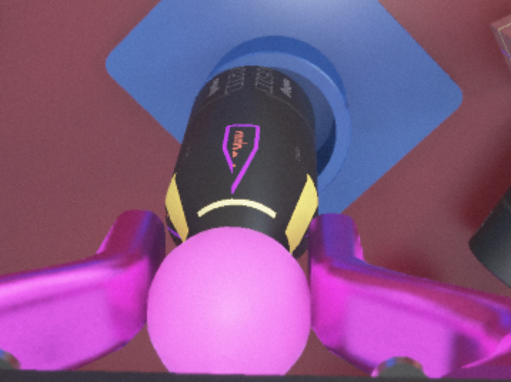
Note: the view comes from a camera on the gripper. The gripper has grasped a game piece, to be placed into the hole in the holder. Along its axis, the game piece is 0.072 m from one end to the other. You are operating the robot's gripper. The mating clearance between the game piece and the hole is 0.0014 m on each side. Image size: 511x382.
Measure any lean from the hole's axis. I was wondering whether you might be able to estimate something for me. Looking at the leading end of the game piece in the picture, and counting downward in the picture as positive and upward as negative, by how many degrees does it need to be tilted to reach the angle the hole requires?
+11°
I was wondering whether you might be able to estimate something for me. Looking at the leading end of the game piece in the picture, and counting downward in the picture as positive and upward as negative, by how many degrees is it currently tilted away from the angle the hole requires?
-11°
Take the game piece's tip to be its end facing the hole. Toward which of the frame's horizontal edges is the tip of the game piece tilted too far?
Toward the top edge
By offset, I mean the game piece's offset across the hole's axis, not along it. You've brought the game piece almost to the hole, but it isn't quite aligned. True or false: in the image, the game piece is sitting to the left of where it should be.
True
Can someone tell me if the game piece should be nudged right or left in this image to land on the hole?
It should be nudged right.
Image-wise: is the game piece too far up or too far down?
Too far up
